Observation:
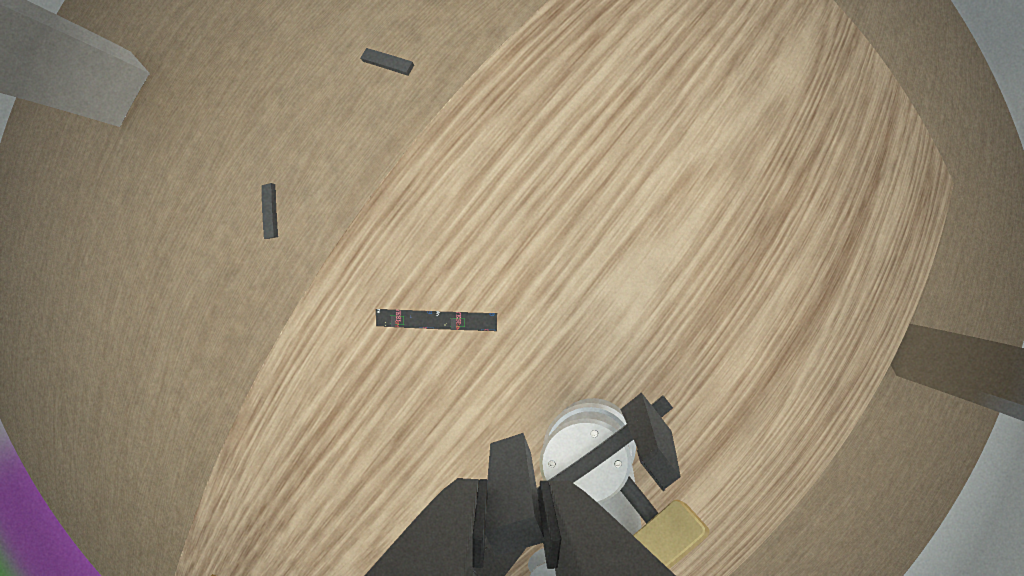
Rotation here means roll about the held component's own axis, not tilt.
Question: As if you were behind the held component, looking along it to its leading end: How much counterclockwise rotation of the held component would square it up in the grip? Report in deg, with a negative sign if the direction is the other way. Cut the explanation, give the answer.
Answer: -22
